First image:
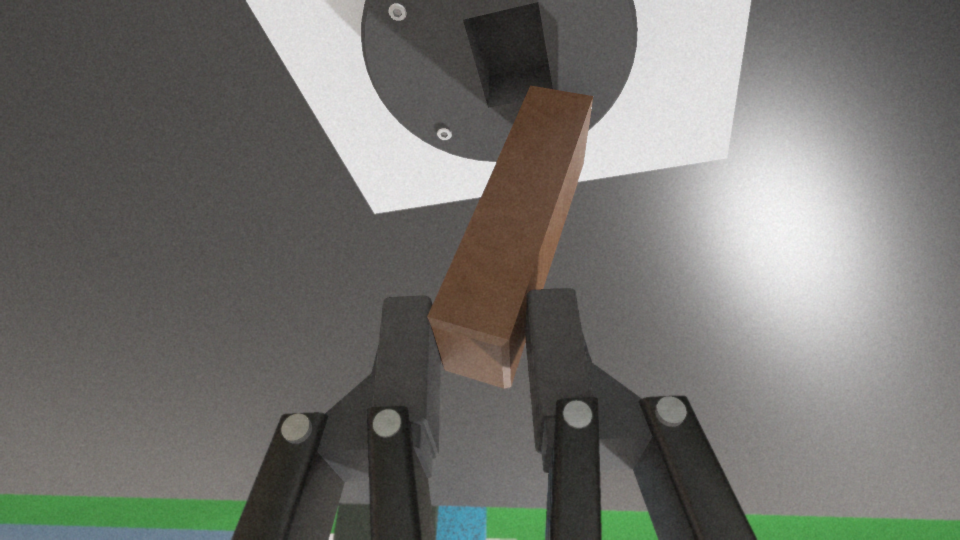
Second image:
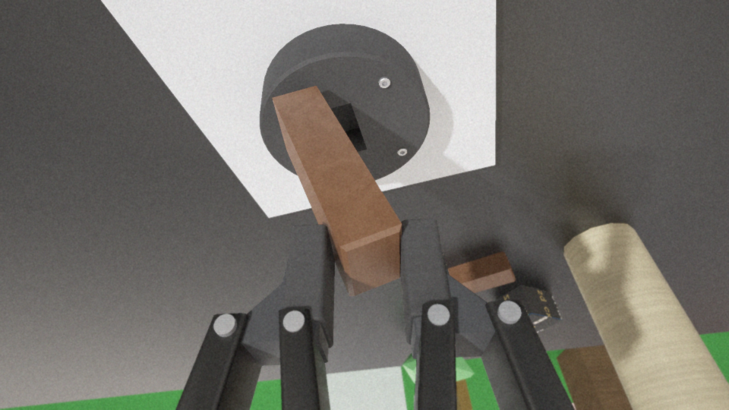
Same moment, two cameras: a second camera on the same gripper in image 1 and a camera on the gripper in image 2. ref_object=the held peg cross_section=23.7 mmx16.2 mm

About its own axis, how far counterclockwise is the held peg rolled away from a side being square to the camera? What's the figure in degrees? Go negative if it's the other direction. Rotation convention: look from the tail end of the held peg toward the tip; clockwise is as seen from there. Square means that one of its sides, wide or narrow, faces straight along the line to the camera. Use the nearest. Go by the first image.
13
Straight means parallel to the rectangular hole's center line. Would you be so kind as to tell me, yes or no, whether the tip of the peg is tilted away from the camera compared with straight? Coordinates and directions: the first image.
No
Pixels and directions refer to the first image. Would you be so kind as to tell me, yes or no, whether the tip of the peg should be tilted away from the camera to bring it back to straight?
Yes
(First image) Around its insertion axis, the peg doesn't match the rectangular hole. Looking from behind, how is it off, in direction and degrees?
Clockwise by 11°
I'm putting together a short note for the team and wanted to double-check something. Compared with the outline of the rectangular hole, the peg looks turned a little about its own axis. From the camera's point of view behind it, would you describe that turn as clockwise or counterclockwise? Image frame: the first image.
Clockwise
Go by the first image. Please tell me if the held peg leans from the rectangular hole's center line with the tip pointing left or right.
Right
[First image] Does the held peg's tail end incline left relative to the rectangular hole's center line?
Yes
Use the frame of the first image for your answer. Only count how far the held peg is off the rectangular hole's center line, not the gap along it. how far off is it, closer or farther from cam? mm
farther, 16.3 mm
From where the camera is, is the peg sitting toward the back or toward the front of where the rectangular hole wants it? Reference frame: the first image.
back
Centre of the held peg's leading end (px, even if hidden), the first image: [559, 124]
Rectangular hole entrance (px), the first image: [511, 59]
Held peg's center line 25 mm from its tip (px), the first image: [534, 191]
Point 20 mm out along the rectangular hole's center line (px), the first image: [510, 107]
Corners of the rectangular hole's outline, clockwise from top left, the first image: [462, 19], [538, 2], [553, 95], [488, 107]
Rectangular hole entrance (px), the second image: [338, 133]
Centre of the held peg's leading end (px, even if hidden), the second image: [299, 117]
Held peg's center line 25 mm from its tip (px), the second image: [320, 157]
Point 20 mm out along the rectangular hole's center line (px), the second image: [340, 167]
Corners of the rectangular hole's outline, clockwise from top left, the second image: [305, 115], [350, 103], [367, 149], [327, 159]
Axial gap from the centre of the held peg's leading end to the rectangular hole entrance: 6.8 mm
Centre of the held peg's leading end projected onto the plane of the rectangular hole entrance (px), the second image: [300, 106]
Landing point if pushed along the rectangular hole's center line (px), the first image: [558, 108]
